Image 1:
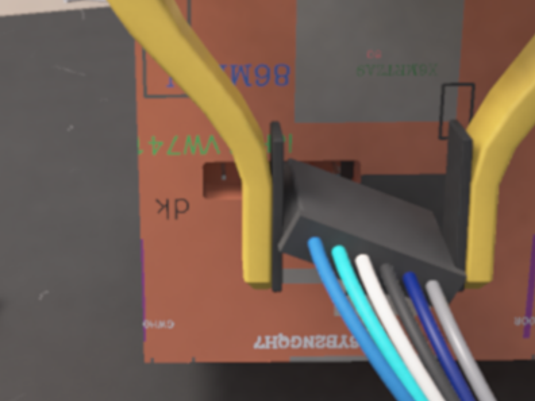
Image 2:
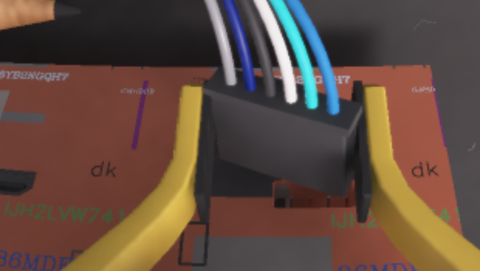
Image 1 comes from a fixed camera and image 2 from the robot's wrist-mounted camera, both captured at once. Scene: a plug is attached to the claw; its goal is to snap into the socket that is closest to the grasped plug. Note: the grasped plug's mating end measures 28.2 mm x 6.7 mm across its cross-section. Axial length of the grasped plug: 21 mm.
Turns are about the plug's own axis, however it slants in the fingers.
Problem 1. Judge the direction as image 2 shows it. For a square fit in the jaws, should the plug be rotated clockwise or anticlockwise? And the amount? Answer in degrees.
anticlockwise, 25°
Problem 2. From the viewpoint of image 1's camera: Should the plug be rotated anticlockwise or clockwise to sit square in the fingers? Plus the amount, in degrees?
anticlockwise, 25°
